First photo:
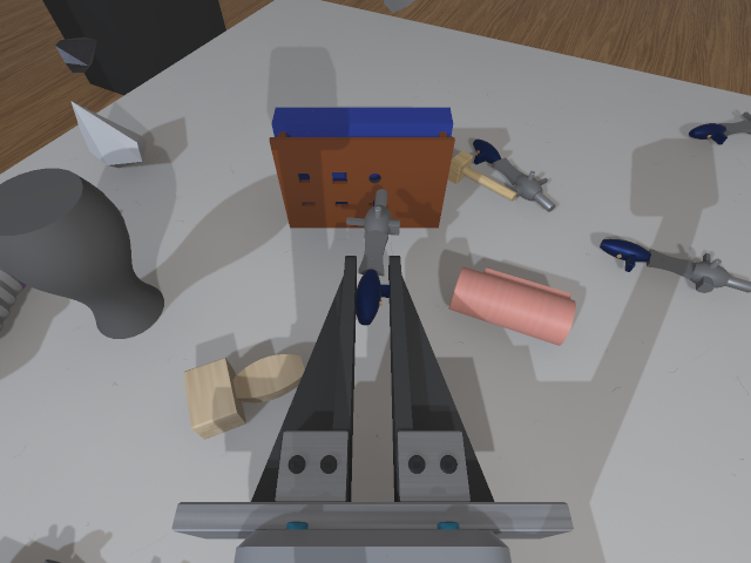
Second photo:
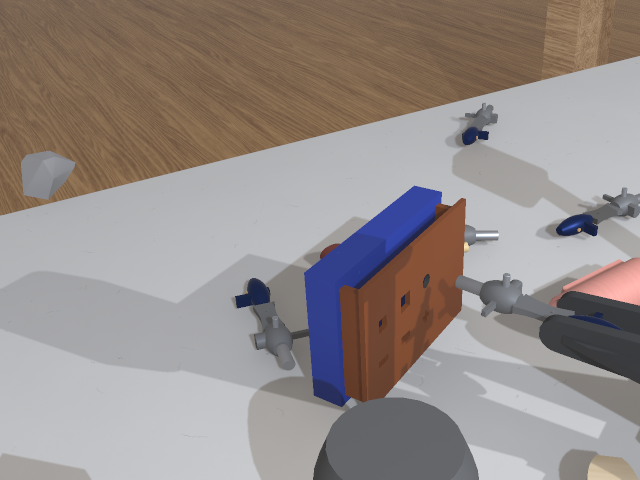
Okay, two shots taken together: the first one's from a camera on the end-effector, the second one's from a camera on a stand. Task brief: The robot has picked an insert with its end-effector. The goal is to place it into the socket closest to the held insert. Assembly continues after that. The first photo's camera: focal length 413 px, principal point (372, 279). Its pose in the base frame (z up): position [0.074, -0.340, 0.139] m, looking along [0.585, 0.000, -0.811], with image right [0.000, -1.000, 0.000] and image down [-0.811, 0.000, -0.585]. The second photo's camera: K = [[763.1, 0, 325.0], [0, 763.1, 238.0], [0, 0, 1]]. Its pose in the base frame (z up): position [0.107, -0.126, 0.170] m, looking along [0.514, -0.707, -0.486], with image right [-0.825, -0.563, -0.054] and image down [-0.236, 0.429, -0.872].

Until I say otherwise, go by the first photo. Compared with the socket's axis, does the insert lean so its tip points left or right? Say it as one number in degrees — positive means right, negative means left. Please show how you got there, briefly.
Tip at (382, 193)
50 mm back along its center line: (369, 290)
If it were straight, that would be at (383, 290)
The difference has a component of 14.9 px left
At about 2.81 px/mm, that's 14.9 / 2.81 = 5.3 mm
Its rear end leans asin(5.3 / 50) = 6° that way, so its tip points right
Answer: +6
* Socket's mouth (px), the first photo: (375, 178)
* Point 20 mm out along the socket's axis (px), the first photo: (375, 210)
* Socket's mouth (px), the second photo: (426, 281)
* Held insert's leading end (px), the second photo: (458, 281)
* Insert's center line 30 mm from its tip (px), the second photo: (534, 308)
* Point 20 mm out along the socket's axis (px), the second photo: (476, 295)
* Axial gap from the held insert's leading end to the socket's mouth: 11.7 mm
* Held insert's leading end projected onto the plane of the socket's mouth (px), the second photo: (430, 272)
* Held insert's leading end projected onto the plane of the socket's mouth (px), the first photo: (381, 175)
